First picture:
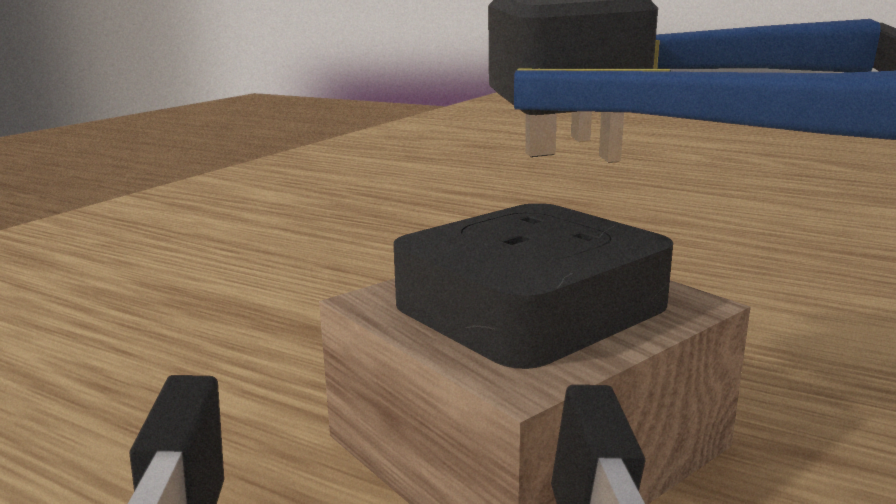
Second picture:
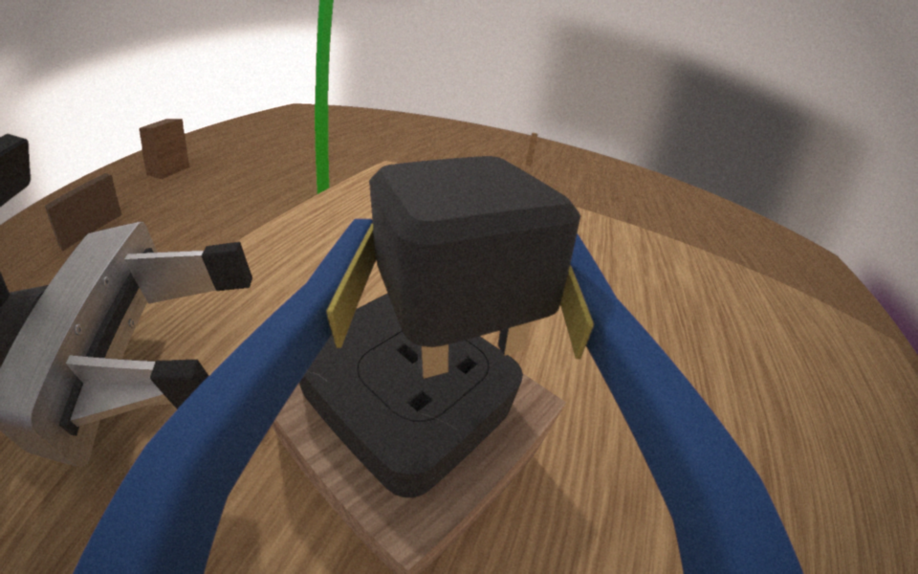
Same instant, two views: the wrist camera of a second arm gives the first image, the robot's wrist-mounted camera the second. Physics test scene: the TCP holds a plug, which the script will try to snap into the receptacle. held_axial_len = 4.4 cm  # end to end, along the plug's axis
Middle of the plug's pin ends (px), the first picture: [564, 152]
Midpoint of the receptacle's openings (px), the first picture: [534, 234]
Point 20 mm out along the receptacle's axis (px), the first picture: [536, 168]
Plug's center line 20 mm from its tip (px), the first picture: [566, 84]
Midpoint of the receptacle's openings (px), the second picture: [424, 365]
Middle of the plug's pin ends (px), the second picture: [459, 335]
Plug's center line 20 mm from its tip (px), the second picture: [462, 275]
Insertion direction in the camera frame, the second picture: [-0.12, 0.81, 0.58]
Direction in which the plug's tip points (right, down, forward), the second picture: [-0.03, 0.82, 0.58]
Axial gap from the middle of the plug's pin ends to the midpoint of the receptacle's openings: 23 mm
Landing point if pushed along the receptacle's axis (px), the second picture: [450, 386]
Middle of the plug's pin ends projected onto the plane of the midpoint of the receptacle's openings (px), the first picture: [561, 225]

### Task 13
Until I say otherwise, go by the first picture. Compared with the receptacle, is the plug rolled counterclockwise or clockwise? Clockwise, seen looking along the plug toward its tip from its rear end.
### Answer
Clockwise

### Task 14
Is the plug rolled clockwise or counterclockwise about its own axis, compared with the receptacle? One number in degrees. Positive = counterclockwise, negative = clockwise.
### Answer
-27

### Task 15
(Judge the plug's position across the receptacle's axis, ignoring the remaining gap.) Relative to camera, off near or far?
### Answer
Far

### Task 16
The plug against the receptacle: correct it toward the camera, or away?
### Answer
toward the camera

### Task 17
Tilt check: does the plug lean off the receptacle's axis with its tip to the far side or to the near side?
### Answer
Far side

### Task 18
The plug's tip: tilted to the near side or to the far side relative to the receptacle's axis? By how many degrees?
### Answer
5 degrees to the far side

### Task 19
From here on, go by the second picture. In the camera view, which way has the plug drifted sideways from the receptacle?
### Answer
To the right

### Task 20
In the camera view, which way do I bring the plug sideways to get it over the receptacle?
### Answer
To the left
